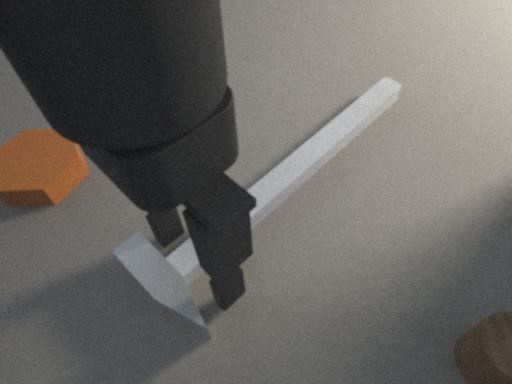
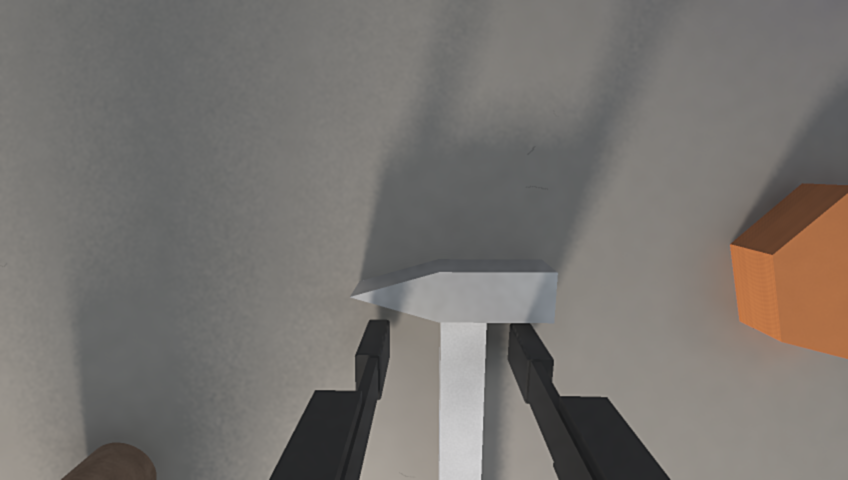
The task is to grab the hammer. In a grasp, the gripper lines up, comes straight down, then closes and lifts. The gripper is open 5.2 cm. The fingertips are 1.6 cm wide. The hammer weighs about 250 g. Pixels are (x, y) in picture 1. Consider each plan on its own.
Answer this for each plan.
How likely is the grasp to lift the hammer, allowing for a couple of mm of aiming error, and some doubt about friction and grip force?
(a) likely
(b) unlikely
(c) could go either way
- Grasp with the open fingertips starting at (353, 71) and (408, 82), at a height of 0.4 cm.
b
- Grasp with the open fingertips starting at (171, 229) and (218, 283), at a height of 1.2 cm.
a
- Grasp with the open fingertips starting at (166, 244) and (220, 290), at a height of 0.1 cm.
c
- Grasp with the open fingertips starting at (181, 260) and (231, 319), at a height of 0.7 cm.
b
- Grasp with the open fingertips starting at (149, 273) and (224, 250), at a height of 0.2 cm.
b
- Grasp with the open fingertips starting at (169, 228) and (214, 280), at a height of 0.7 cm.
a
